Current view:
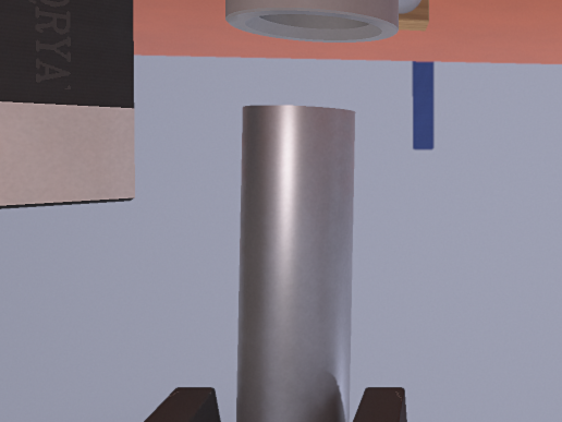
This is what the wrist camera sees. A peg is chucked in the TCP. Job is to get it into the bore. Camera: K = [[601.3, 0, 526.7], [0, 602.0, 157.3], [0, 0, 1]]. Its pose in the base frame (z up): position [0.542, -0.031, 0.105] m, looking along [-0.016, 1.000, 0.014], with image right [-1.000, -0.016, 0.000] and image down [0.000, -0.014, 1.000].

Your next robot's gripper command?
Shift the peg 3 mm right and 3 mm closer to the camera. Then push it straight in.
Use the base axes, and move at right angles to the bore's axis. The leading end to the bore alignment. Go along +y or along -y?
-y
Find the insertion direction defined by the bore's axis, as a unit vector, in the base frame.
[0.00, 0.00, -1.00]
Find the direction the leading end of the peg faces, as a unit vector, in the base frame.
[-0.02, 0.02, -1.00]
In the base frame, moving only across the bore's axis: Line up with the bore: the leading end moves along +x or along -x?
-x
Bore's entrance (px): [315, 28]
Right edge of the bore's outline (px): [371, 32]
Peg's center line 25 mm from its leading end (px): [298, 236]
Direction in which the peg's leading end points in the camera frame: [0.02, -1.00, 0.01]
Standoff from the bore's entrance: 16 mm
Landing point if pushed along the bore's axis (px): [300, 30]
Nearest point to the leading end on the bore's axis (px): [316, 109]
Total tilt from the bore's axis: 1°
